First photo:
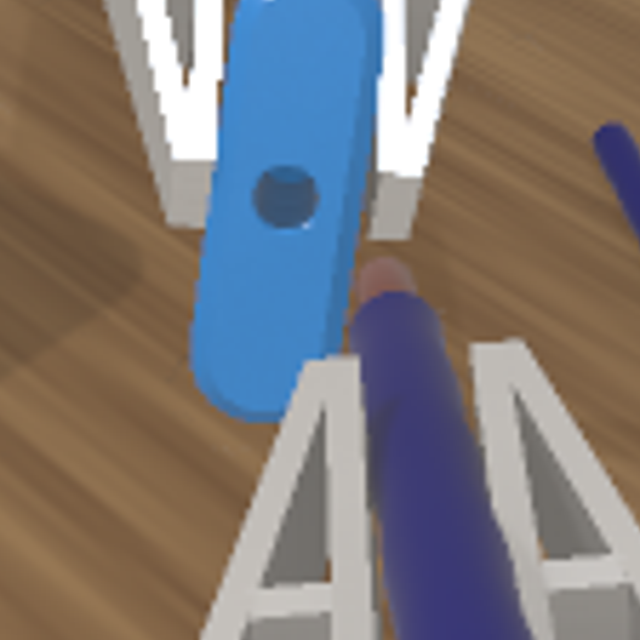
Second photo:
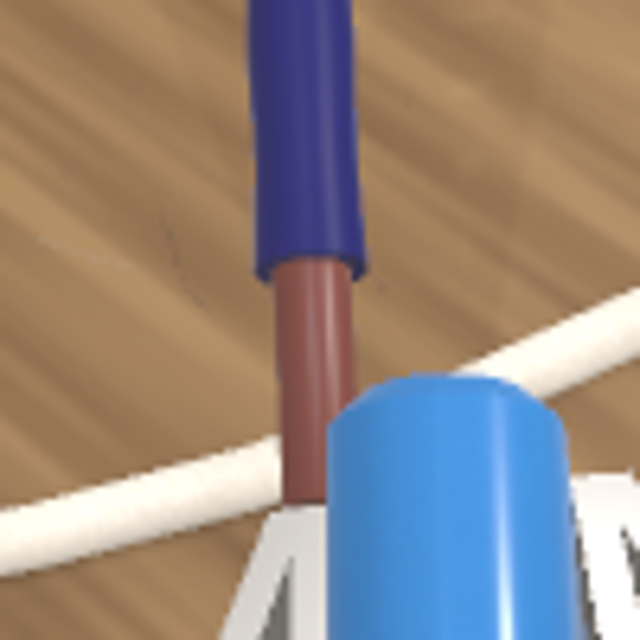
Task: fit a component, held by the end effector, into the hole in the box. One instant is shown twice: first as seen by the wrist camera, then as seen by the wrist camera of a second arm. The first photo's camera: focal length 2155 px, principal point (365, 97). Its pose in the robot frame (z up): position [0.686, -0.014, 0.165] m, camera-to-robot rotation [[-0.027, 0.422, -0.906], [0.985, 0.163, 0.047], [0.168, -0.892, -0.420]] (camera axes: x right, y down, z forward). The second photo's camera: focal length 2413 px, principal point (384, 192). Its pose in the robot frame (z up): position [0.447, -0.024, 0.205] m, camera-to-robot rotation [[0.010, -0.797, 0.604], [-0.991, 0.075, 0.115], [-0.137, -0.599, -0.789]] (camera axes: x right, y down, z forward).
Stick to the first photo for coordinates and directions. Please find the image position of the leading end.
(384, 285)
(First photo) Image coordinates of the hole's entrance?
(286, 198)
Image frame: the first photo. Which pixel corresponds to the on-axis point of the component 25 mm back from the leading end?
(403, 370)
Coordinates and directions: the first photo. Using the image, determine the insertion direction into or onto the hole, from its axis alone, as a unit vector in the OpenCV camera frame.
[-0.01, -0.22, 0.98]
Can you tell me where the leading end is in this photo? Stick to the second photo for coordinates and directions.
(322, 507)
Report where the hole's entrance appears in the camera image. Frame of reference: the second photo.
(462, 479)
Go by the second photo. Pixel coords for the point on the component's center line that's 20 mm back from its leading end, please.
(308, 216)
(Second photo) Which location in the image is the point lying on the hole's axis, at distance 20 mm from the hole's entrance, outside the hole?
(452, 181)
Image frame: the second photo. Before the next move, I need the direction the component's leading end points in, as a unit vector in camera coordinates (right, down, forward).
[0.06, 0.93, -0.37]
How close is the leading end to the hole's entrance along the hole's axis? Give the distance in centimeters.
0.07 cm
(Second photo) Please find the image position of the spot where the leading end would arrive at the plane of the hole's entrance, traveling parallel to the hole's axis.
(322, 517)
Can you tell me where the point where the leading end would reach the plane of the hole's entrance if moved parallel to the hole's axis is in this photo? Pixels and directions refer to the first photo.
(384, 283)
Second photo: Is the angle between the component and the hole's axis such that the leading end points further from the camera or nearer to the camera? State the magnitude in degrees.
3 degrees further
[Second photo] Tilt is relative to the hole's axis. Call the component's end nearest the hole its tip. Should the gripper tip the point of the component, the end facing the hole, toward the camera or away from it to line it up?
Toward the camera
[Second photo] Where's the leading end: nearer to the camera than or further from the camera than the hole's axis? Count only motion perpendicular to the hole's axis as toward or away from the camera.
Further
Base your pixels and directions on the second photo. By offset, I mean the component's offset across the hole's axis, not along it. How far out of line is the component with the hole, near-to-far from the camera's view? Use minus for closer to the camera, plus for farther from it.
+7.2 mm
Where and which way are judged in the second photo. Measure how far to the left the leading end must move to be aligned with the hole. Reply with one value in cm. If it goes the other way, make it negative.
-0.88
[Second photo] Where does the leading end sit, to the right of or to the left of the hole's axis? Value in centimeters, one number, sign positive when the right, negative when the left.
-0.88
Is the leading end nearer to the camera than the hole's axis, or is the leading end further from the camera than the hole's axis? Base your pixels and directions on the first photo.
Further
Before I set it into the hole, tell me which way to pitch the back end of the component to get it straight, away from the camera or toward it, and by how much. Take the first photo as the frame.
Away from the camera by 3°
